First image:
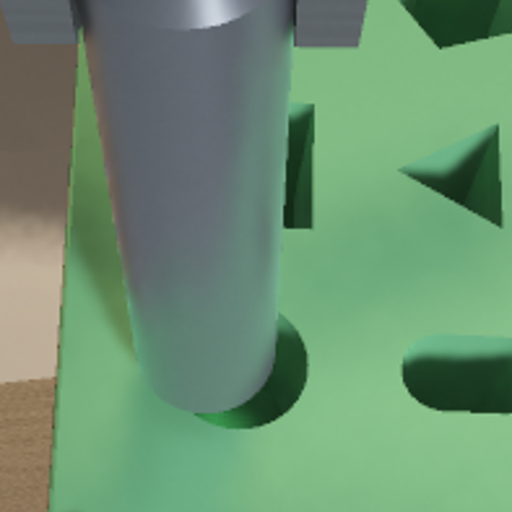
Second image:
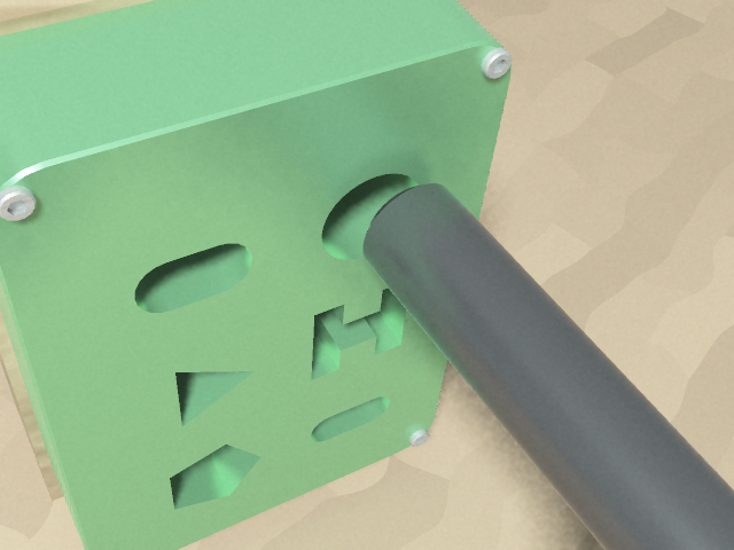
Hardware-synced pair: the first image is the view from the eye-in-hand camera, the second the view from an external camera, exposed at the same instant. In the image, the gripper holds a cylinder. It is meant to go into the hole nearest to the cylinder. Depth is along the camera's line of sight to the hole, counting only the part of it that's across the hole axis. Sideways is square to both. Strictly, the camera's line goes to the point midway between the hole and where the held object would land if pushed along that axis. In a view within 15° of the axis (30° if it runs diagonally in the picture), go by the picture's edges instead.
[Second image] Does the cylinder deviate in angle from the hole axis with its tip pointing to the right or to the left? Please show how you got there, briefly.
Tip at (403, 220)
50 mm back along its center line: (559, 397)
If it were straight, that would be at (544, 404)
The difference has a component of 16.9 px to the right
At about 5.64 px/mm, that's 16.9 / 5.64 = 3.0 mm
Its back end leans asin(3.0 / 50) = 3° that way, so its tip points to the left
=> Left

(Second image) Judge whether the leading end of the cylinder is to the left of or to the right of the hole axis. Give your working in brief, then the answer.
Tip at (403, 220), hole at (372, 218)
Gap along the axis ≈ 3.5 mm
Pushed straight in, it lands at (394, 209)
Its miss has a component of 23.2 px to the right
Scale that way ≈ 4.87 px/mm
Offset = 23.2 / 4.87 = 4.8 mm
=> Right

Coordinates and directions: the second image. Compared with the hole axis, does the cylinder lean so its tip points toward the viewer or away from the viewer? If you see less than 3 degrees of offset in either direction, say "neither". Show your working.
If it were straight, the cylinder would be seen about 55° from end-on
It's seen about 57° from end-on
Its back end leans 57 - 55 = 2° away from the viewer, so its tip points toward the viewer
=> neither

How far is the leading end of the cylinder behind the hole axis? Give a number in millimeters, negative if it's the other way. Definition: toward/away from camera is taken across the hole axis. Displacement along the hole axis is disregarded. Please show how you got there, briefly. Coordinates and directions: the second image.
The second image: tip at (403, 220), hole at (372, 218)
The first image: tip at (206, 353), hole at (238, 363)
Let g be the gap along the axis, d the offset away from the second image's camera, and s the offset to the right in the second image
s ≈ 4.8 mm
In the second image it looks 4.3 mm out along the axis: 0.81 g + 0.59 d - 0.01 s = 4.3
In the first image it looks -5.3 mm across the axis (right is positive): -0.61 d - 0.8 s = -5.3
Solving: g = 3.6 mm, d = 2.4 mm
=> 2.4
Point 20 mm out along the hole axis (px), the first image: (247, 309)
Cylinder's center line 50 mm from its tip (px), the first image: (197, 193)
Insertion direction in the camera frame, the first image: [-0.06, 0.32, 0.94]
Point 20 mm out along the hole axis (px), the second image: (421, 285)
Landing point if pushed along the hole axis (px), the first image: (204, 362)

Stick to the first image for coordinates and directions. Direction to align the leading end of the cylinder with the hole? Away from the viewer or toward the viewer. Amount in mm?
Away, 0.7 mm
